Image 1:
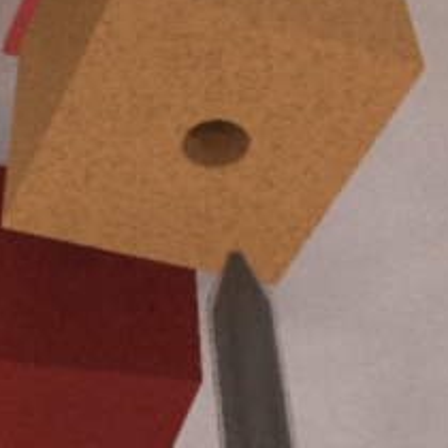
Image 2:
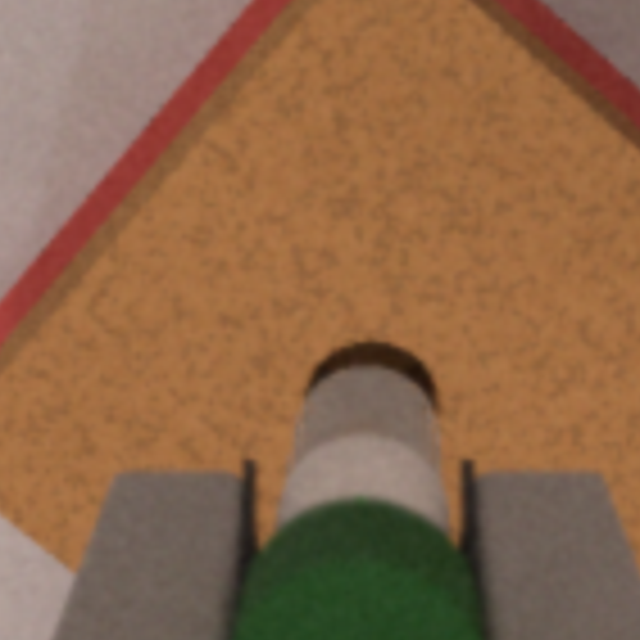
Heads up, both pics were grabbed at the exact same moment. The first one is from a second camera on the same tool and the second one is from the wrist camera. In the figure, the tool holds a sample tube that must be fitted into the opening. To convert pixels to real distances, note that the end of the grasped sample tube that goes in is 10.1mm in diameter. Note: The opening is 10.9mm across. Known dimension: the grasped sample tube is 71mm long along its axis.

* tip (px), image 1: (234, 252)
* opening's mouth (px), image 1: (216, 145)
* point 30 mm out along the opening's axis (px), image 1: (229, 300)
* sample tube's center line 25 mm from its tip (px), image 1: (253, 406)
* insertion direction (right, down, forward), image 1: [-0.09, -0.59, 0.81]
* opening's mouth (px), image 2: (371, 407)
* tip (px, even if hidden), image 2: (367, 414)
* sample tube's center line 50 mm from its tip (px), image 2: (360, 579)
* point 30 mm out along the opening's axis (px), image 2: (374, 509)
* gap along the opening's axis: 18.5 mm
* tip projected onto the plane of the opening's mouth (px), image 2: (366, 359)
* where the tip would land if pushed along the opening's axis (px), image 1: (225, 161)
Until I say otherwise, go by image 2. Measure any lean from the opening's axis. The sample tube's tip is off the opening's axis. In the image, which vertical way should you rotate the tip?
Up
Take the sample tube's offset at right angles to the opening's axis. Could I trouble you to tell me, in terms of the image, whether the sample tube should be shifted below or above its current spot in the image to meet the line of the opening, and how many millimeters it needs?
Below, 4.0 mm
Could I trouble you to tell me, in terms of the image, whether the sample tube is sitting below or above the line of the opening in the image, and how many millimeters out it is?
Above, 4.0 mm
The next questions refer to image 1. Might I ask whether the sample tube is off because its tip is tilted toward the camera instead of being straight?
Yes
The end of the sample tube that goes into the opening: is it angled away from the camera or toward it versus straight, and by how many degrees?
Toward the camera, 3°
